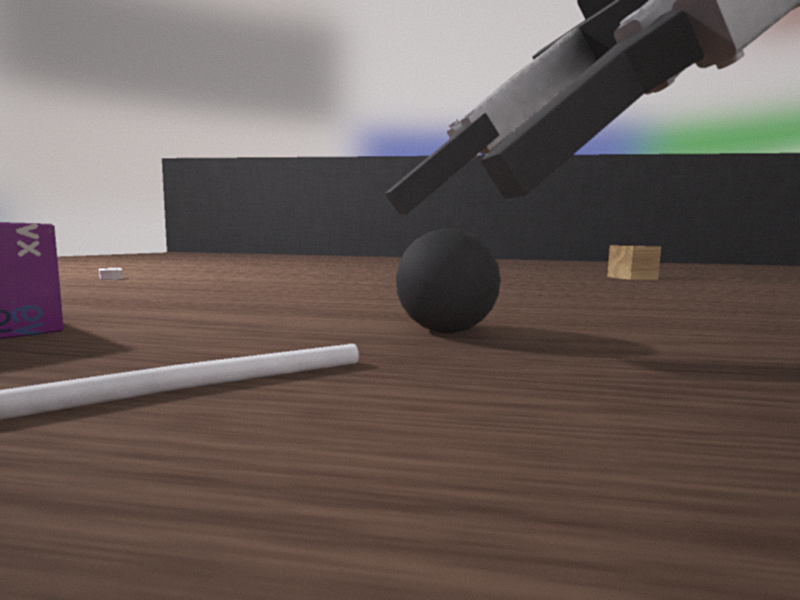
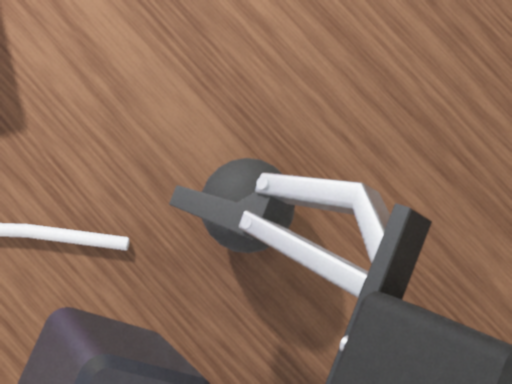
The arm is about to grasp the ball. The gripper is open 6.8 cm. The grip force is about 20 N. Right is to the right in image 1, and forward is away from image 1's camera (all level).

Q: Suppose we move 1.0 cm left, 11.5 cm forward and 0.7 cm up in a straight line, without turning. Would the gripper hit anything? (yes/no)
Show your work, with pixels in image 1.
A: Path of the gripper's tip: (433, 194) to (400, 202)
Height above the table: 5.1 cm to 5.8 cm
Nothing is in the way.
Answer: no
